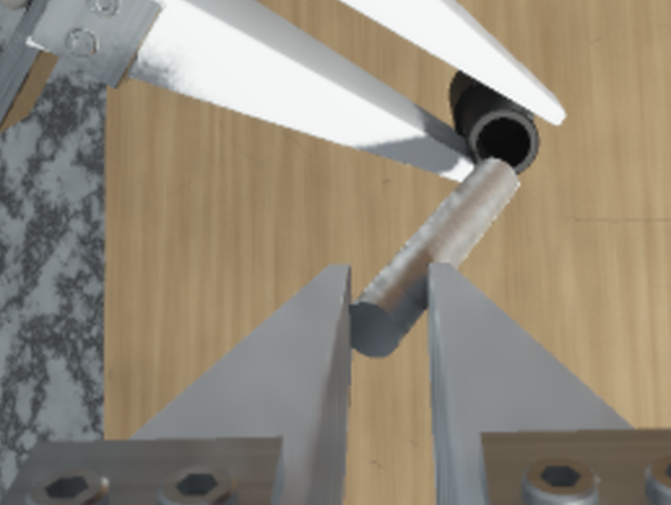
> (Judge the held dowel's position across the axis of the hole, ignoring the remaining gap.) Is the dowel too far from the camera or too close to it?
Too far from the camera, by 2.0 mm.
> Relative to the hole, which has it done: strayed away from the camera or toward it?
away
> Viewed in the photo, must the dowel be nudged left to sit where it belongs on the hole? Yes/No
No
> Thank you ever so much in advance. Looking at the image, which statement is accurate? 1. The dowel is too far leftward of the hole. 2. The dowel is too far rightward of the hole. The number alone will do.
1
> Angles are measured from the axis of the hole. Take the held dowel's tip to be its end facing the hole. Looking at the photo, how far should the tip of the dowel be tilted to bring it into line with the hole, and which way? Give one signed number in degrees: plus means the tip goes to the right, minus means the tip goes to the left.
-24°
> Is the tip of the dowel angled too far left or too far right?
Too far right
